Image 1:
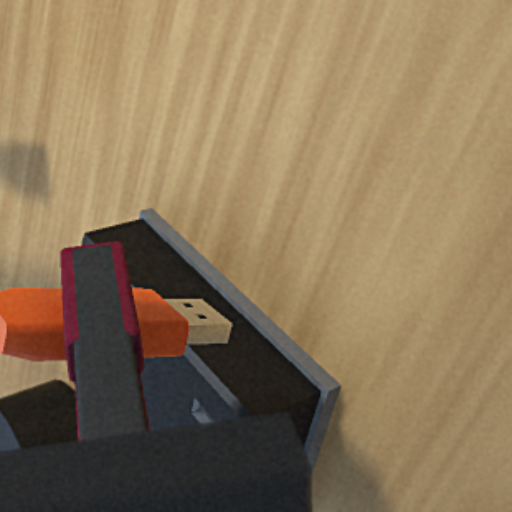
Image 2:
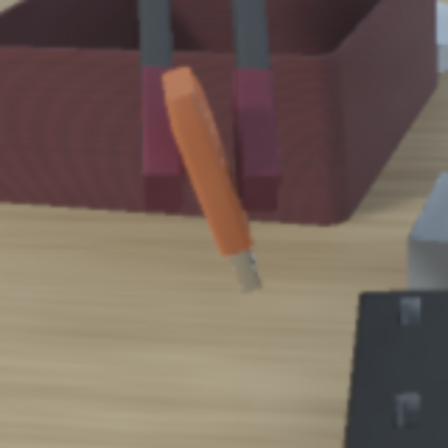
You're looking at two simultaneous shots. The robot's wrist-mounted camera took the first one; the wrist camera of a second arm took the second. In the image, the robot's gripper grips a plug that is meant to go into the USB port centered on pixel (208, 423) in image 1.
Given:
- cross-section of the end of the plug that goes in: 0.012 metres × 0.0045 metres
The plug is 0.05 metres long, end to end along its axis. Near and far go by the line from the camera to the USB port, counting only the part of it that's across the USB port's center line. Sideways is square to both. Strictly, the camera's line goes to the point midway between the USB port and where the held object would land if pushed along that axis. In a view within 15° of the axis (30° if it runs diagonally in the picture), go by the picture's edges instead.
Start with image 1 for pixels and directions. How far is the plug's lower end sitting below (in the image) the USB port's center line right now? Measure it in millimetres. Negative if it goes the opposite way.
-19.8
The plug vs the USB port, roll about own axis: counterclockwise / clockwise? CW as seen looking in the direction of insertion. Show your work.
Across its leading end, its midline runs from (212, 330) to (217, 310)
Matched to the USB port, that would run from (210, 329) to (218, 311)
So it's rolled about 12° counterclockwise
Answer: counterclockwise
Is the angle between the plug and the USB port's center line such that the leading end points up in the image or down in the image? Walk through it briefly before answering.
Leading end at (214, 320)
30 mm back along its center line: (87, 322)
If it were straight, that would be at (92, 362)
The difference has a component of 38.8 px up in the image
At about 5.34 px/mm, that's 38.8 / 5.34 = 7.3 mm
Its back end leans asin(7.3 / 30) = 14° that way, so its leading end points down in the image
Answer: down
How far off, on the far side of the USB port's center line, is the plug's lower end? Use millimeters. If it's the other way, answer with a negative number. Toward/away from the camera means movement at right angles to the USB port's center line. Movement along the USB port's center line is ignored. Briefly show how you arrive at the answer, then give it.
Image 1: leading end at (214, 320), USB port at (208, 423)
Image 2: leading end at (250, 277), USB port at (409, 311)
Let g be the gap along the axis, d the offset away from image 1's camera, and s the offset downward in image 1
s ≈ -19.8 mm
In image 1 it looks -9.3 mm out along the axis: 0.85 g + 0.52 d + 0.03 s = -9.3
In image 2 it looks 8.5 mm out along the axis: 0.88 g - 0.3 d + 0.37 s = 8.5
Solving: g = 7.9 mm, d = -29.6 mm
Answer: -29.6
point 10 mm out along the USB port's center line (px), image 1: (174, 437)
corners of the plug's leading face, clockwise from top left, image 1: (201, 298), (233, 323), (228, 344), (197, 317)
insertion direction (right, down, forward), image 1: [0.84, -0.14, 0.52]
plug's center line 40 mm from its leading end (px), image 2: (193, 124)
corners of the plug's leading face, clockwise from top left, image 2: (237, 267), (256, 260), (262, 289), (243, 295)
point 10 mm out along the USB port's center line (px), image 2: (408, 271)
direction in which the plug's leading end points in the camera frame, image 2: [0.28, 0.74, 0.61]
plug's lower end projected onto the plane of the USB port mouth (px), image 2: (252, 309)
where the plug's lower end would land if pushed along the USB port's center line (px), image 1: (243, 310)
